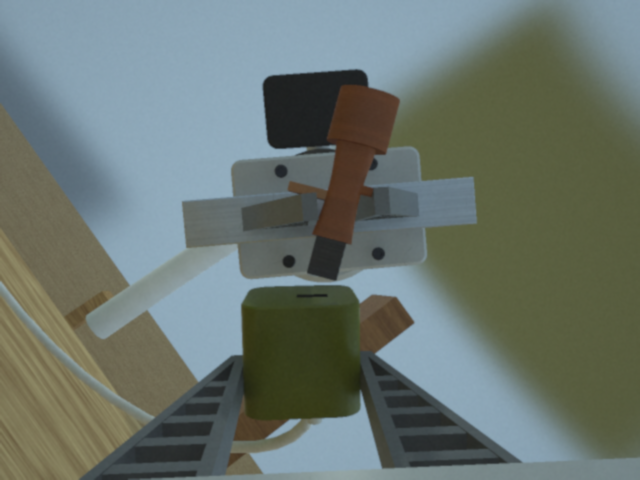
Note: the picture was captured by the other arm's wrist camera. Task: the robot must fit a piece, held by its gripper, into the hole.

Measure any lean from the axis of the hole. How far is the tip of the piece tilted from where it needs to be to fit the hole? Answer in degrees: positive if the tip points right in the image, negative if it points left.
-16.0°

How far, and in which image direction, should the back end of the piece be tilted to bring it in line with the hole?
16.0° to the left

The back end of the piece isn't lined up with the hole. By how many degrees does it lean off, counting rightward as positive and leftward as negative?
+16.0°

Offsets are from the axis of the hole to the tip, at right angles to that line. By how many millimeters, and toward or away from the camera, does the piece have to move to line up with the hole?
4.1 mm away from the camera.

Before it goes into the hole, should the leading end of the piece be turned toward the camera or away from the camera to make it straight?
away

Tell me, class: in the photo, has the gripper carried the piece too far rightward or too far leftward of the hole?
It has carried it too far rightward.

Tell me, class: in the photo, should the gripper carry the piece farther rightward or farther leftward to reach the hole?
It should carry it farther leftward.
